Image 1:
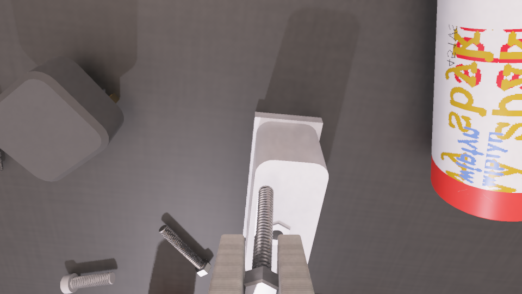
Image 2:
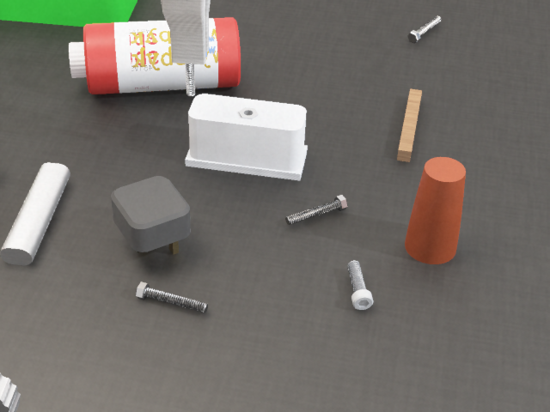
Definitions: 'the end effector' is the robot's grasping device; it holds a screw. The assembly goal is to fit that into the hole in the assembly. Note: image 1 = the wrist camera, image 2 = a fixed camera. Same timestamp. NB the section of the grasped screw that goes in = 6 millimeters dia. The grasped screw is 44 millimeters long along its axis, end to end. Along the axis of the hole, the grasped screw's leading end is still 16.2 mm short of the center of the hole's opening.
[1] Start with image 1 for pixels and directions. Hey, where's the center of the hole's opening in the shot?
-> [276, 235]
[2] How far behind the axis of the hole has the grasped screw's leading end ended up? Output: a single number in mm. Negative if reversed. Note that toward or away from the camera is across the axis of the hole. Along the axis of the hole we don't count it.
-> -39.1
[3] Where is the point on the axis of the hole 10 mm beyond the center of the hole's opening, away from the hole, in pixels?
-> [277, 251]
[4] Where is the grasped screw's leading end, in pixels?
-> [266, 191]
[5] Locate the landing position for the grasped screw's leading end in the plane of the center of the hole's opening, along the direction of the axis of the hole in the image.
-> [265, 166]
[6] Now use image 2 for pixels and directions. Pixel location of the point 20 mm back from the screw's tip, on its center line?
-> [189, 69]
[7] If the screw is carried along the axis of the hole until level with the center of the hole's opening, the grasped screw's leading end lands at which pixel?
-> [191, 113]
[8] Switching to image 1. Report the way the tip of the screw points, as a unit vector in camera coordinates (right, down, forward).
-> [0.05, -0.52, 0.86]
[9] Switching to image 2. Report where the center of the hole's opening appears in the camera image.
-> [248, 112]
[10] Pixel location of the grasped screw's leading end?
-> [190, 93]
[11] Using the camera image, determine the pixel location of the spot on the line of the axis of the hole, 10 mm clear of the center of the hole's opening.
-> [248, 100]
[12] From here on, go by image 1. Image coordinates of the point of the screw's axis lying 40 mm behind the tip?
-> [261, 280]
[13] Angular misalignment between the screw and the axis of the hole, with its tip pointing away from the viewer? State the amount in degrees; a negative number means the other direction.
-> 0
